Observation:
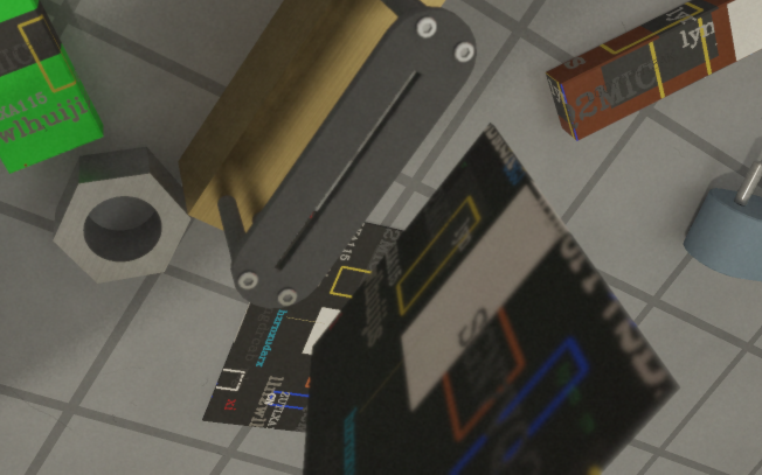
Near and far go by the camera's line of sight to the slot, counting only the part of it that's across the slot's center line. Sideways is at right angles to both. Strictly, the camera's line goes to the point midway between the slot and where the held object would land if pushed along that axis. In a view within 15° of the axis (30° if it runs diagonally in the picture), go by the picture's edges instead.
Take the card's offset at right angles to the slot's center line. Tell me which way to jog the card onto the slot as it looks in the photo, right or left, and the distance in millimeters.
Left, 3 millimeters
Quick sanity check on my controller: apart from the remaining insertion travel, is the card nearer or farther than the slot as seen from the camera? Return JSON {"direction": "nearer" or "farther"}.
{"direction": "nearer"}
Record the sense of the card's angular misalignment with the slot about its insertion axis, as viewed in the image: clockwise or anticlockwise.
clockwise
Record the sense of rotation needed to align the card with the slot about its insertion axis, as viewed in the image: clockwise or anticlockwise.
anticlockwise
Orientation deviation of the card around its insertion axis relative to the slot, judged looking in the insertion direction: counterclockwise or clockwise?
clockwise
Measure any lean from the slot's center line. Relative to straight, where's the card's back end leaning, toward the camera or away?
It's leaning toward the camera.
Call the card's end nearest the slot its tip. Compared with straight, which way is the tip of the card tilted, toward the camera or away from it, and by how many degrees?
Away from the camera, 16.6°
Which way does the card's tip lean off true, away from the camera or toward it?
Away
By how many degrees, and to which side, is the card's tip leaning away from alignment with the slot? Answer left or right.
8.1 degrees, right
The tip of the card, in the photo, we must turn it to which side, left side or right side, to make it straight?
left
